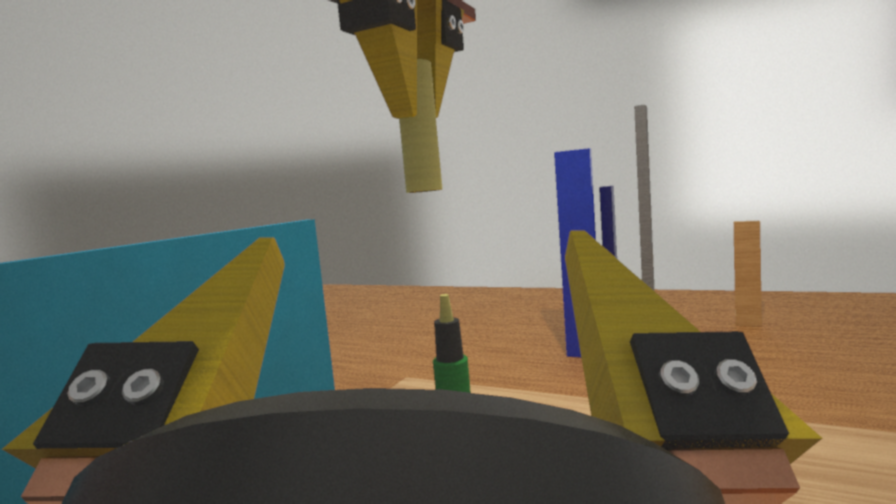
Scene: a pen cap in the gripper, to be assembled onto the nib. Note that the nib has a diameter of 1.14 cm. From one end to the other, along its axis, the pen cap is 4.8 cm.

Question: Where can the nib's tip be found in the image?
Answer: [444, 295]
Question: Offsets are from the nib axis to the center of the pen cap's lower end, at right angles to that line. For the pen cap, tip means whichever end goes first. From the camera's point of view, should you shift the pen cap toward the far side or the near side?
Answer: The far side
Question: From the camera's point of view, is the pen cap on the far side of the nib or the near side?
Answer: The near side
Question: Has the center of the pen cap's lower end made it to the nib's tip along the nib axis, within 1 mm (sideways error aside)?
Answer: no
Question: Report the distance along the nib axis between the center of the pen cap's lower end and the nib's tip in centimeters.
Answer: 4.20 cm
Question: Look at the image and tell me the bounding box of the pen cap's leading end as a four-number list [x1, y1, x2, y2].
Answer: [406, 189, 442, 193]
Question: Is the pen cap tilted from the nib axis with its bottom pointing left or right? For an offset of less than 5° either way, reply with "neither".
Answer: neither
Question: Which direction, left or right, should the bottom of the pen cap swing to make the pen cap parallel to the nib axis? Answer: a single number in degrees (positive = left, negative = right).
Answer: 0
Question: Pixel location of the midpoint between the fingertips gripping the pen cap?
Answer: [416, 118]
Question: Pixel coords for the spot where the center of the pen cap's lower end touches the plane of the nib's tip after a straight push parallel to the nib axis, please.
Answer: [434, 298]
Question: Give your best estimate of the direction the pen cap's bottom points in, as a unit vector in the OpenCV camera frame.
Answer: [0.09, 0.99, 0.07]
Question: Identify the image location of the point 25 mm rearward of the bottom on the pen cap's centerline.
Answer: [418, 125]
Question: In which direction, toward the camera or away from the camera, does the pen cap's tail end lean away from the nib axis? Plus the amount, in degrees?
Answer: away, 3°
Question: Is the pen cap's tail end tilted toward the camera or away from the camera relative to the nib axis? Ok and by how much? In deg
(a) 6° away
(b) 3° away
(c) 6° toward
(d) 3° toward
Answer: b
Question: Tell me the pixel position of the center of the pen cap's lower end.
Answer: [424, 191]
